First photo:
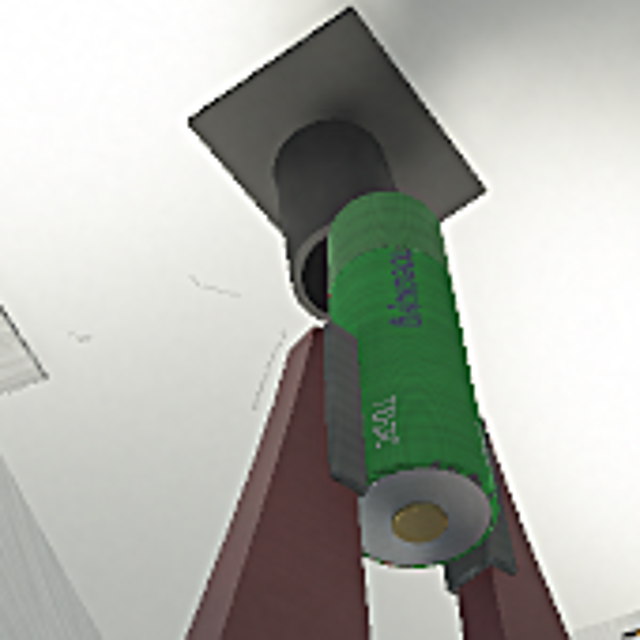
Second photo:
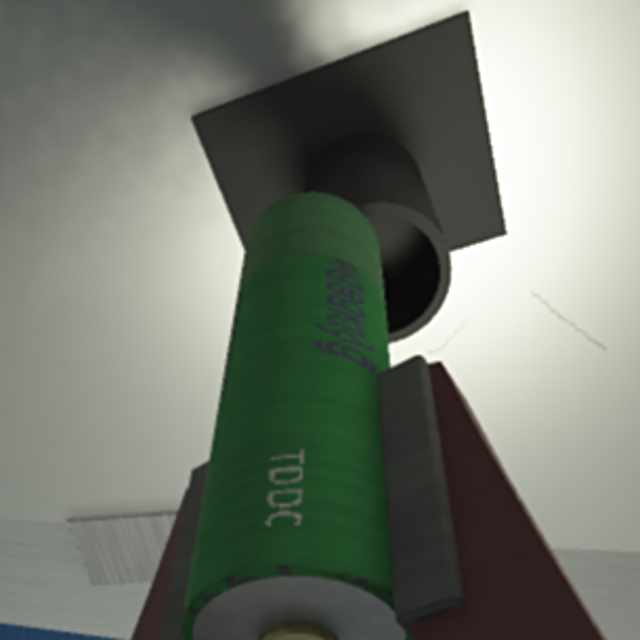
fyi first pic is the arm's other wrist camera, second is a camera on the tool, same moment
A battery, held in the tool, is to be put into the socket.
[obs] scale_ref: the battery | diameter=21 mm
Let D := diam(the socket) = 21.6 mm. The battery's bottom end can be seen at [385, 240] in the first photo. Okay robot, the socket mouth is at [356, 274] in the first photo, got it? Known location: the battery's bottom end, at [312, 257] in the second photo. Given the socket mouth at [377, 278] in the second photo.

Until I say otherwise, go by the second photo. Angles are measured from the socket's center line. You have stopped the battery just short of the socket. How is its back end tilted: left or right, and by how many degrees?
Left, 2°
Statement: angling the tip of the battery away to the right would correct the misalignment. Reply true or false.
false
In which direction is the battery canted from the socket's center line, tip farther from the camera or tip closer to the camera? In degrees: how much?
Closer, 6 deg
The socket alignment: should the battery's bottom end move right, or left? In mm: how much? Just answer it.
Right, 10.3 mm
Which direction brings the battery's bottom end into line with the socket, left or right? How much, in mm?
Right, 10.3 mm
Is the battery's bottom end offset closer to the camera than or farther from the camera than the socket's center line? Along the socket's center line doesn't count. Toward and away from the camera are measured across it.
Closer
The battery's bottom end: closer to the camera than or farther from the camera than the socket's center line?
Closer
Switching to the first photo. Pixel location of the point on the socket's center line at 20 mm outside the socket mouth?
[372, 334]
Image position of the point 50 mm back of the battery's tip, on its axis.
[407, 421]
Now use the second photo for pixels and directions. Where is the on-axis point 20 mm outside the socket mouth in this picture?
[386, 334]
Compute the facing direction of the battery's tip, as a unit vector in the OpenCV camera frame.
[0.02, -0.71, 0.71]
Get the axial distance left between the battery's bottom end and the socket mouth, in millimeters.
8.6 mm
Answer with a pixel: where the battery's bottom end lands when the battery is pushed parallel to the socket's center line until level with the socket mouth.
[312, 237]
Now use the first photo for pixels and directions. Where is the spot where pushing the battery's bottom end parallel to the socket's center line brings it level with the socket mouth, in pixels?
[377, 216]
